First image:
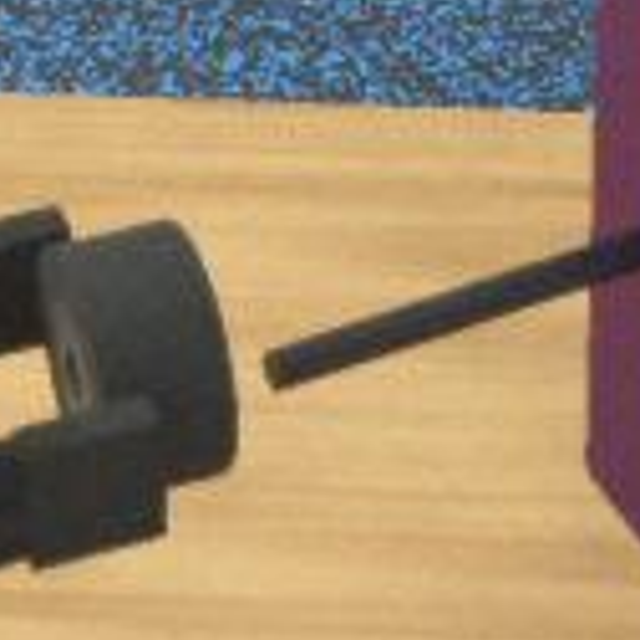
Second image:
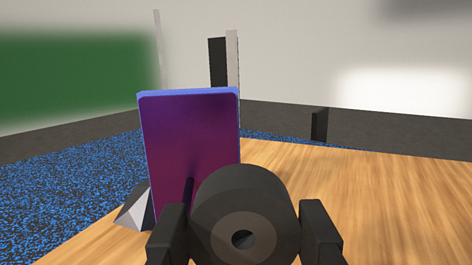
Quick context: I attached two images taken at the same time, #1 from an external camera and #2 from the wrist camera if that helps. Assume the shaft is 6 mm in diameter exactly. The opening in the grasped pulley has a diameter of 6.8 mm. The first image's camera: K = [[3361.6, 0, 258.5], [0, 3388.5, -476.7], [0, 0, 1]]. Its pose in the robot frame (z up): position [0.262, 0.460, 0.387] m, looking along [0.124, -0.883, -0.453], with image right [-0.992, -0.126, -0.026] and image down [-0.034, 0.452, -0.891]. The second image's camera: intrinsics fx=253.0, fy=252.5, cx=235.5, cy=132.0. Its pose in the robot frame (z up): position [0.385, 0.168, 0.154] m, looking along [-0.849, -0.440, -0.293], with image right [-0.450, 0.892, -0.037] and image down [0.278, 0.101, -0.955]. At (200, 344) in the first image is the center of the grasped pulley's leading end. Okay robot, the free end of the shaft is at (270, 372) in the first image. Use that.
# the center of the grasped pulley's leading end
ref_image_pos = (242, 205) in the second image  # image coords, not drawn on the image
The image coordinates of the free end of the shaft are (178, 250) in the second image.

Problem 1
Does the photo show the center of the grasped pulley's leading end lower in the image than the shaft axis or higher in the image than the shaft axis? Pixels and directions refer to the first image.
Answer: Higher
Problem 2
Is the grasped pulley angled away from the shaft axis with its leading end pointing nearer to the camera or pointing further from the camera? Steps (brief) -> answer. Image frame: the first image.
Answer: If it were straight, the grasped pulley would be seen about 73° from end-on
It's seen about 77° from end-on
Its tail end leans 77 - 73 = 4° further from the camera, so its leading end points nearer to the camera
Answer: Nearer
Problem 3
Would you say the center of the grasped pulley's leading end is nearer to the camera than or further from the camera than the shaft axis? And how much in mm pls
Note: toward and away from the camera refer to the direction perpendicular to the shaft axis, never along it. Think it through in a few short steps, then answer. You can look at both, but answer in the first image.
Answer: The first image: leading end at (200, 344), shaft at (270, 372)
The second image: leading end at (242, 205), shaft at (178, 250)
Let g be the gap along the axis, d the offset away from the first image's camera, and s the offset downward in the first image
s ≈ -6.3 mm
In the first image it looks 7.3 mm out along the axis: 0.95 g + 0.3 d = 7.3
In the second image it looks 18.7 mm across the axis (right is positive): -0.55 d + 0.84 s = 18.7
Solving: g = 21.5 mm, d = -43.6 mm
Answer: 43.6 mm nearer
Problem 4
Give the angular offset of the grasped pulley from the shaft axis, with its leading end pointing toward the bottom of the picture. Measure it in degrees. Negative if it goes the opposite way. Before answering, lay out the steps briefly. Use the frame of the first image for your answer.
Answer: Leading end at (200, 344)
10 mm back along its center line: (124, 363)
If it were straight, that would be at (126, 368)
The difference has a component of 5.6 px toward the top of the picture
At about 8.27 px/mm, that's 5.6 / 8.27 = 0.7 mm
Its tail end leans asin(0.7 / 10) = 4° that way, so its leading end points toward the bottom of the picture
Answer: 4
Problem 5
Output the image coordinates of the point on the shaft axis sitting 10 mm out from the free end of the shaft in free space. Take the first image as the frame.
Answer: (204, 394)
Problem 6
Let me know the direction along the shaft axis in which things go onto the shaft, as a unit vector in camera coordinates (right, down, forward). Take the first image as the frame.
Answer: [0.91, -0.21, 0.36]
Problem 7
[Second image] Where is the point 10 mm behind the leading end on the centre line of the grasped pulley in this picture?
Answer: (243, 224)
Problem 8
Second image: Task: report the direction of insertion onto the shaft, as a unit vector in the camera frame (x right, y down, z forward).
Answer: [-0.09, -0.29, 0.95]
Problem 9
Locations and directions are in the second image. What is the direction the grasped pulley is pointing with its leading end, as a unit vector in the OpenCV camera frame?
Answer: [0.00, -0.29, 0.96]
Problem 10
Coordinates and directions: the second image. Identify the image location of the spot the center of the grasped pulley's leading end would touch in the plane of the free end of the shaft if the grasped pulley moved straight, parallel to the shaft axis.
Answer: (236, 176)
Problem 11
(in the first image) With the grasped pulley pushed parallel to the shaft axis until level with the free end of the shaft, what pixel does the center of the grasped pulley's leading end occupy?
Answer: (355, 293)
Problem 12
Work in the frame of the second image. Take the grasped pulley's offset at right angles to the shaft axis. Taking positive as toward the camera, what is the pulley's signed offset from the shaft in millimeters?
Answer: +37.2 mm
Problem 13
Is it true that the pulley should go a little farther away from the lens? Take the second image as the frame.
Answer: Yes
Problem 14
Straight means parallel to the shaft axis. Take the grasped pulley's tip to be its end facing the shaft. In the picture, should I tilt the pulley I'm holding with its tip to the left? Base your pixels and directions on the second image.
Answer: Yes
